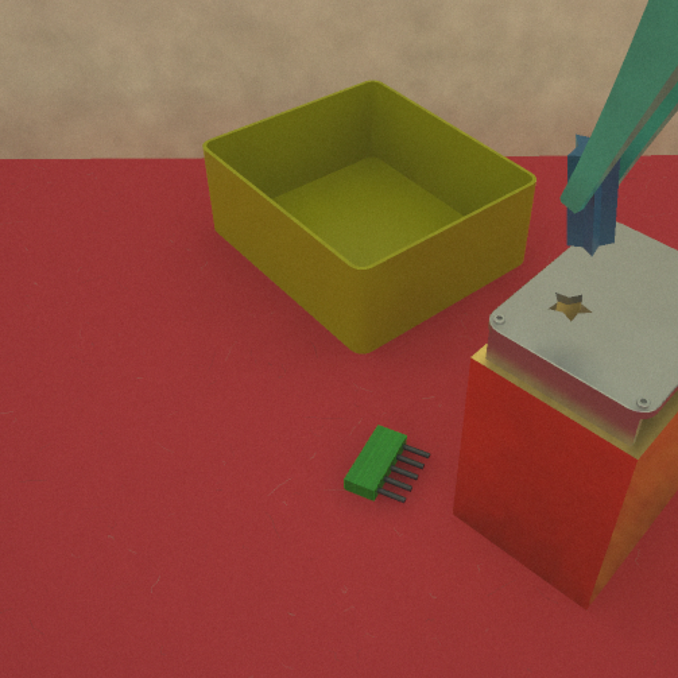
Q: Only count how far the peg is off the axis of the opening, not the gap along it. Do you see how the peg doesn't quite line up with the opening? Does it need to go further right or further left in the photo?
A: It needs to go further left.

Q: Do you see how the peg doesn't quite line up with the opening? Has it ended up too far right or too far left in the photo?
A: It's ended up too far right.

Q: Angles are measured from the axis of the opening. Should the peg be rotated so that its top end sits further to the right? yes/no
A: yes

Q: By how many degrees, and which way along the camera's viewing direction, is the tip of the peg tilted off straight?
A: 11° away from the camera

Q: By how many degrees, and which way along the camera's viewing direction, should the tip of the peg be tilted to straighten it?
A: 11° toward the camera

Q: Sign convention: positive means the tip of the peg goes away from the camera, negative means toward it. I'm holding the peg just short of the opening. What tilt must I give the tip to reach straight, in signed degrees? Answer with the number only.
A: -11
